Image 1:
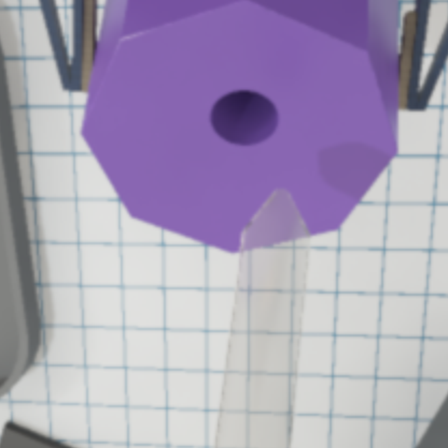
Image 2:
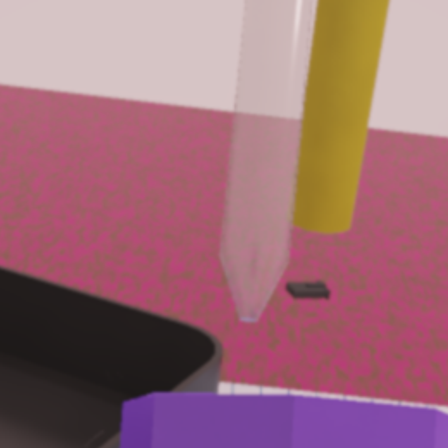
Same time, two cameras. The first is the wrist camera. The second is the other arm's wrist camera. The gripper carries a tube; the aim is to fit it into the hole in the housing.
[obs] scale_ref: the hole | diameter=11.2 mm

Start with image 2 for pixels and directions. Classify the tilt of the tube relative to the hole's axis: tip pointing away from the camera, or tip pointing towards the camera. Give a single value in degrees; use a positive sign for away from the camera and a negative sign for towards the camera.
0.0
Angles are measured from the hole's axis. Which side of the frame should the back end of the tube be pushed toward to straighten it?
Left
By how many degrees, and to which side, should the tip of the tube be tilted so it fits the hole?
2.1° to the right
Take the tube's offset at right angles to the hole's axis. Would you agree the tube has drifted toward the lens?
No
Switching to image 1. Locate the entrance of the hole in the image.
[244, 118]
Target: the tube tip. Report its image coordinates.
[281, 195]
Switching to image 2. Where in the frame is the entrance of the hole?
[288, 408]
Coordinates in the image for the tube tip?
[248, 319]
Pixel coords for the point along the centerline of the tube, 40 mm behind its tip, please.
[272, 67]
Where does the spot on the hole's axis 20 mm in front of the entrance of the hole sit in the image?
[295, 276]
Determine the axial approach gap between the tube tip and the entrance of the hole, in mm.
14 mm
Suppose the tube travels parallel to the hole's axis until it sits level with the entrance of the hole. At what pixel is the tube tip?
[242, 407]
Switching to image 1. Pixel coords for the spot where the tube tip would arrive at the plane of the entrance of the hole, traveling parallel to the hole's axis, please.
[285, 135]
